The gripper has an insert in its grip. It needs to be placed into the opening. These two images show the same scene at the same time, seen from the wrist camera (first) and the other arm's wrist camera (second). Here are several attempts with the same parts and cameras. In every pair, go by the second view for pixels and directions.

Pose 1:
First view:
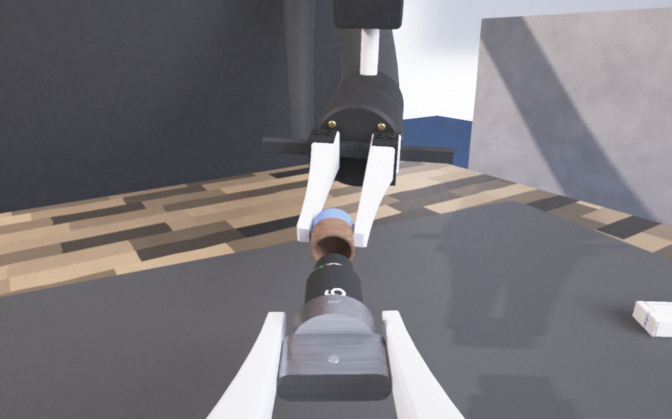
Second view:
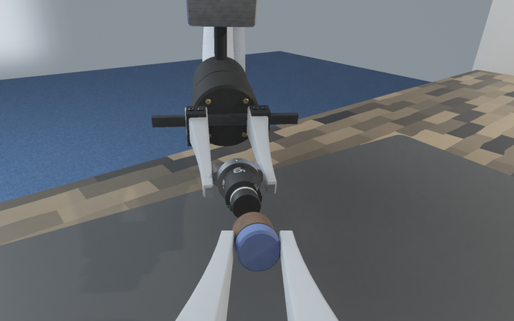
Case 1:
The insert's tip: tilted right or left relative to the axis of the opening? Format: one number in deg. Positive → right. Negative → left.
-2

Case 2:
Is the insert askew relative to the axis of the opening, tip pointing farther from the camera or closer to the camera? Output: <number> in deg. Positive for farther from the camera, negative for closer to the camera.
4

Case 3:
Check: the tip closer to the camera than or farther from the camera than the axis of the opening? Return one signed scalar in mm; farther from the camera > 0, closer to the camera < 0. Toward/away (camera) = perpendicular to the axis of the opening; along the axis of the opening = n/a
-5

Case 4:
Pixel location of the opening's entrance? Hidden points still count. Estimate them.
[252, 230]

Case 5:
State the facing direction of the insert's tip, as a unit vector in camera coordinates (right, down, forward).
[0.16, 0.32, -0.94]

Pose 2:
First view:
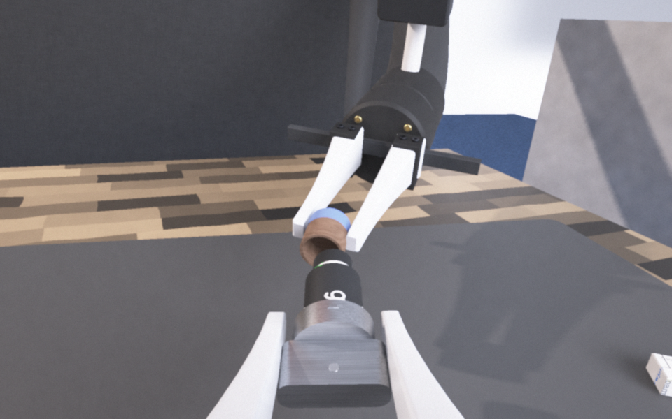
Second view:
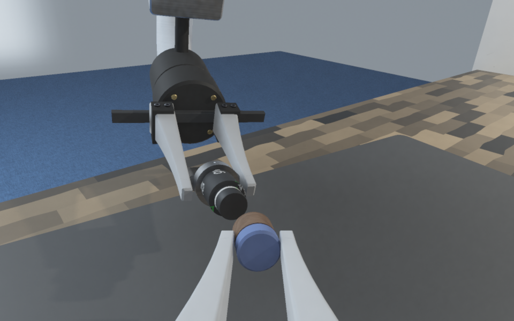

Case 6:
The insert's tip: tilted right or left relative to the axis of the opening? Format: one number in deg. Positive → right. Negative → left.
10

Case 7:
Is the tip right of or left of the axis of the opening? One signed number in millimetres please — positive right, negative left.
-6

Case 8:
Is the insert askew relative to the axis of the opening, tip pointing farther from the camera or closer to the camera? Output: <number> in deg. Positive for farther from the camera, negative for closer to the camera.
4

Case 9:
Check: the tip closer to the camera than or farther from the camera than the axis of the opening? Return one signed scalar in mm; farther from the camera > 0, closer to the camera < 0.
-10

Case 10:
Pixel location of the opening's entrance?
[252, 230]

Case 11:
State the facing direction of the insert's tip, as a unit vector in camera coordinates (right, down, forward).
[0.34, 0.24, -0.91]

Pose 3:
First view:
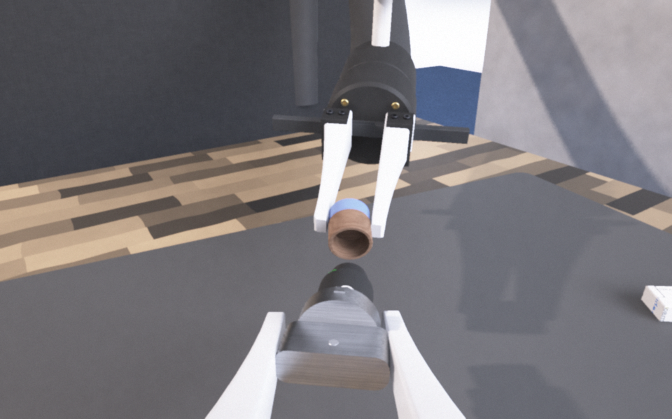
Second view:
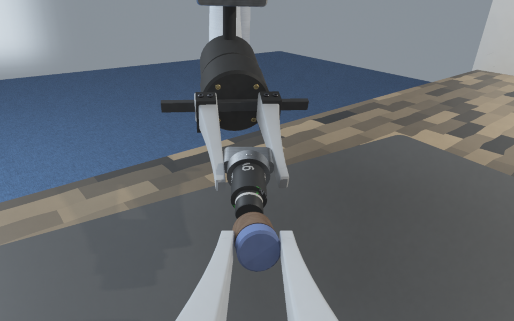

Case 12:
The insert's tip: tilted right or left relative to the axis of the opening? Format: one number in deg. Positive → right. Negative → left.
-13

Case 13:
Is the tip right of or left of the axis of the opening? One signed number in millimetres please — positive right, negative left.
1

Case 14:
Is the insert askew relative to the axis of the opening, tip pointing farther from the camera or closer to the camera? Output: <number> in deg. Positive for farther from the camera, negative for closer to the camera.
18

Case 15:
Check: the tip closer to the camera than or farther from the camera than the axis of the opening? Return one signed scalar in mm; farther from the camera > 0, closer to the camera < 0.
1

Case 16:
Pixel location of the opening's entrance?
[252, 230]

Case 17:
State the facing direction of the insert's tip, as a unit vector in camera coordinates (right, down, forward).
[0.03, 0.57, -0.82]

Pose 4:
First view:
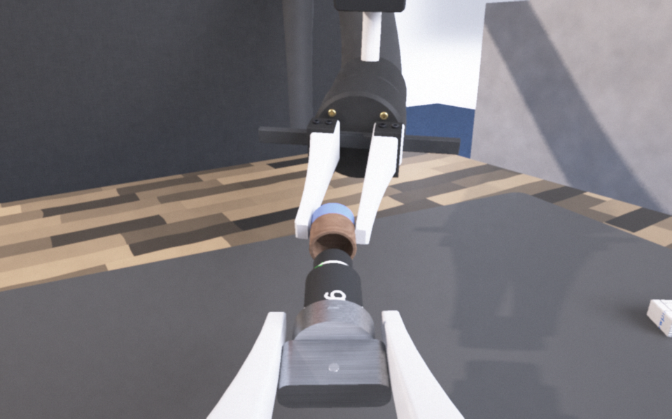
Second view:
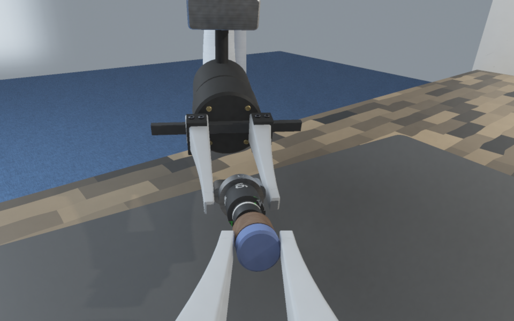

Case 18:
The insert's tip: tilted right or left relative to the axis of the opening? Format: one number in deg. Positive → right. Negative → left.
0

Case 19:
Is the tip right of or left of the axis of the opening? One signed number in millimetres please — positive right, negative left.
0

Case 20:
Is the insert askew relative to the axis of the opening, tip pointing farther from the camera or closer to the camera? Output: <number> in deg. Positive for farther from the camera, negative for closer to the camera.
0

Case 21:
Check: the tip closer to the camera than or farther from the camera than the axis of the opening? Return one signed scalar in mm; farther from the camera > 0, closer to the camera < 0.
0

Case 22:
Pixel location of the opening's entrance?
[252, 230]

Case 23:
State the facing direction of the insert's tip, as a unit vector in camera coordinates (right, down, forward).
[0.16, 0.24, -0.96]

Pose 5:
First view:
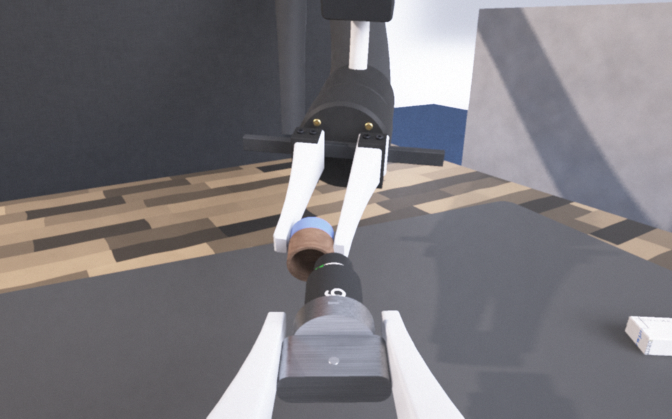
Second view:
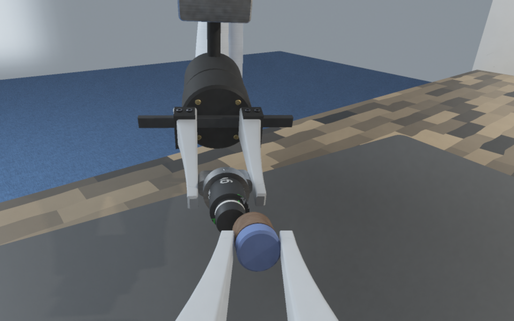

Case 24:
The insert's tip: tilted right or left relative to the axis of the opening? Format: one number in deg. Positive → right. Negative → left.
-2

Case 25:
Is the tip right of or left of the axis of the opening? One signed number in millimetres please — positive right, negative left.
-9

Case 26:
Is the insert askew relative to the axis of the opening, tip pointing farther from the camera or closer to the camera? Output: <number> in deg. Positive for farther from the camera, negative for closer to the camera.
5

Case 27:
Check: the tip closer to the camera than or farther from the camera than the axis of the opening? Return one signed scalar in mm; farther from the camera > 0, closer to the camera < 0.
-5

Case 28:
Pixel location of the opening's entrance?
[252, 230]

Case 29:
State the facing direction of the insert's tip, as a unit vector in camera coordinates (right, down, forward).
[0.15, 0.33, -0.93]

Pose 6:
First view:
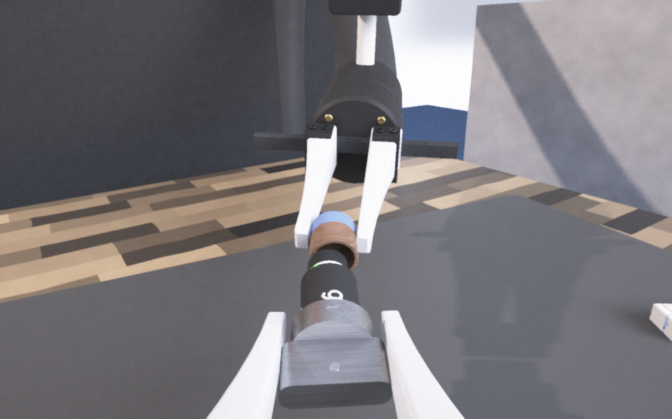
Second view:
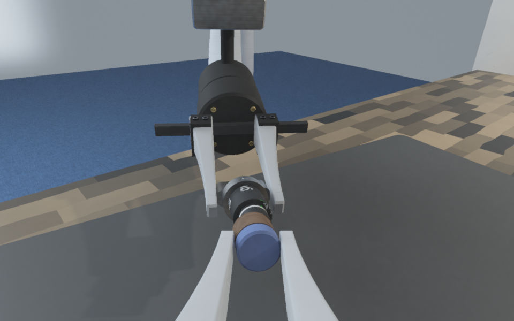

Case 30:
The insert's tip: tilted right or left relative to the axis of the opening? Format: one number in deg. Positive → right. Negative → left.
1

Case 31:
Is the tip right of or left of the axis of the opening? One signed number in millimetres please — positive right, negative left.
3

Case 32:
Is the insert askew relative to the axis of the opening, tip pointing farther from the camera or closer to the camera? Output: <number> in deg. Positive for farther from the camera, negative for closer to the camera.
1

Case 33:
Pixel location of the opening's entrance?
[252, 230]

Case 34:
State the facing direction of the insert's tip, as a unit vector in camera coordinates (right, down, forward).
[0.18, 0.24, -0.95]
